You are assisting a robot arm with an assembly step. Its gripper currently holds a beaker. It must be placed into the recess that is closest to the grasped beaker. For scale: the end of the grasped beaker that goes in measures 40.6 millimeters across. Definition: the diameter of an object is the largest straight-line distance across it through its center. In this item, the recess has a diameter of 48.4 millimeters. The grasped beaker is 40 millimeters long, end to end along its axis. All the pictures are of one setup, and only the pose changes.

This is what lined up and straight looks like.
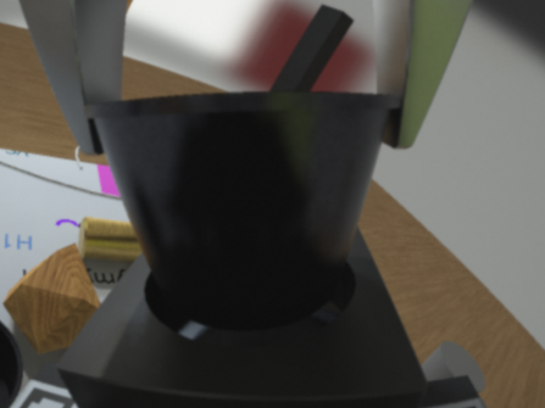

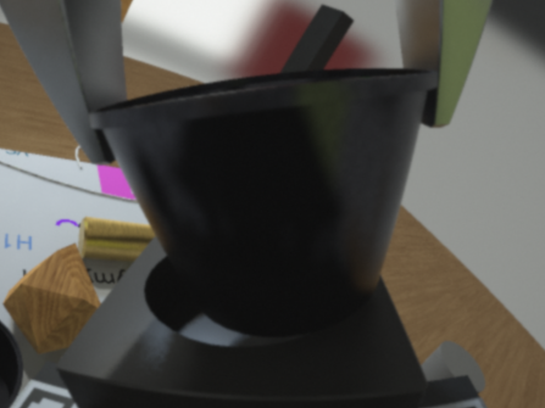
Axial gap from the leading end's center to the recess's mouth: 2.8 mm

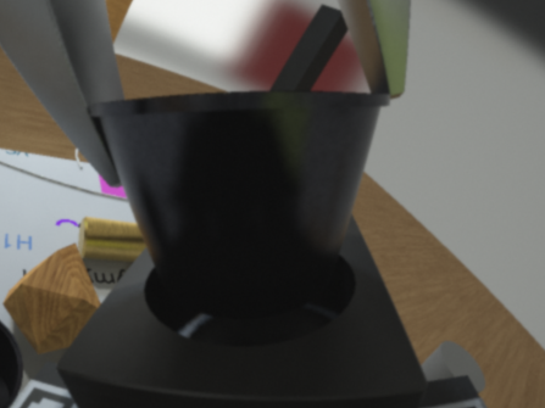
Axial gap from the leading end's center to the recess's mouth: 0.2 mm

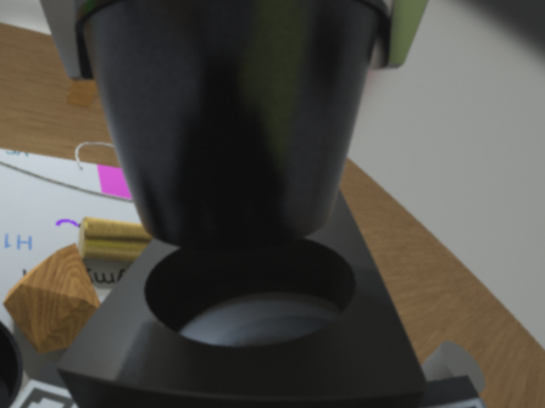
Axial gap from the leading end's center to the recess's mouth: 15.7 mm

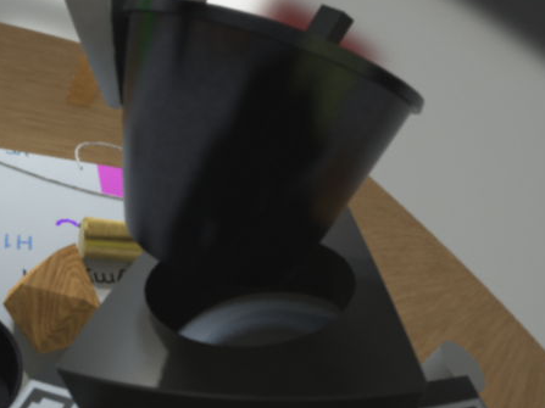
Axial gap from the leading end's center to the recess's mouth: 10.8 mm
